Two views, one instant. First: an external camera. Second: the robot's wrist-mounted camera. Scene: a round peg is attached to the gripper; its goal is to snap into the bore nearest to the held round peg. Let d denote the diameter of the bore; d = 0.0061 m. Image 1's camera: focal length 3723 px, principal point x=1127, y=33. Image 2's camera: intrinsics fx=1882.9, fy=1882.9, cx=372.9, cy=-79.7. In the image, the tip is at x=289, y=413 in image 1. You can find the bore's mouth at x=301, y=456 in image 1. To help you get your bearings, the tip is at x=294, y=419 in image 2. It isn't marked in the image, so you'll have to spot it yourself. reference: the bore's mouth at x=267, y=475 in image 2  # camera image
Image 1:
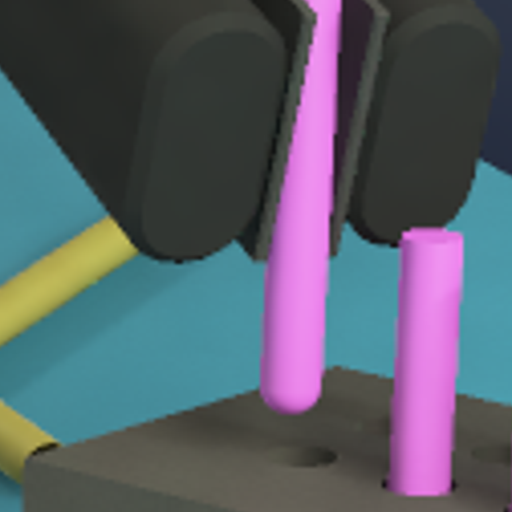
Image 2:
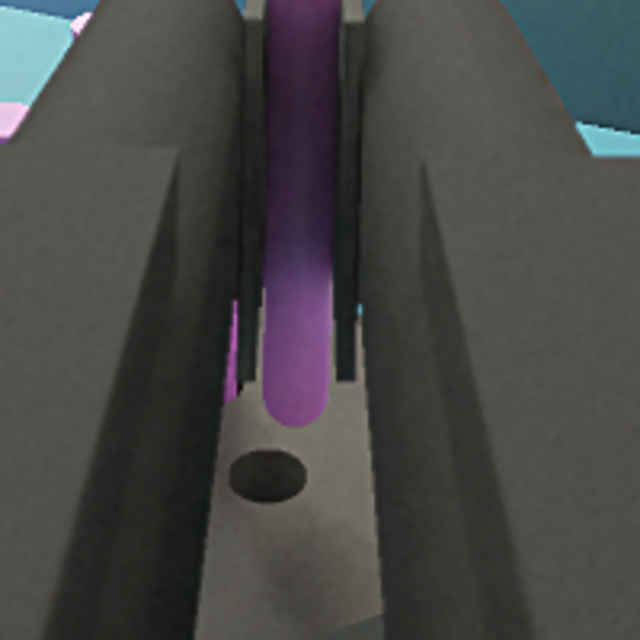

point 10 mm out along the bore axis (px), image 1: x=306, y=340
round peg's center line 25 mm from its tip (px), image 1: x=303, y=117
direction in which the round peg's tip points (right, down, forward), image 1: [-0.08, 0.98, 0.16]
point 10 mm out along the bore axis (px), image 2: x=269, y=369
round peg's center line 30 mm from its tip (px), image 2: x=302, y=74
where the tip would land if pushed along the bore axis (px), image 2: x=293, y=463
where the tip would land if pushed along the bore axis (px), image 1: x=286, y=463
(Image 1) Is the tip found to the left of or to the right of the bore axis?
left
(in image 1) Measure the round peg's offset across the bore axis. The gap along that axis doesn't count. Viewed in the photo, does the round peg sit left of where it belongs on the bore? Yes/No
Yes
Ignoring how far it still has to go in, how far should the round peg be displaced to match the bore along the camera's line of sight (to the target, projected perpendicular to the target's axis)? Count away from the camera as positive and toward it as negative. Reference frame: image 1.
+2.1 mm
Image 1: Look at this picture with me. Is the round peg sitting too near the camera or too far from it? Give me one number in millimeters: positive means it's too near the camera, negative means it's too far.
+2.1 mm
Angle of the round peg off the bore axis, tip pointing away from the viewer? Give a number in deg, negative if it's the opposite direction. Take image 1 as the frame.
0
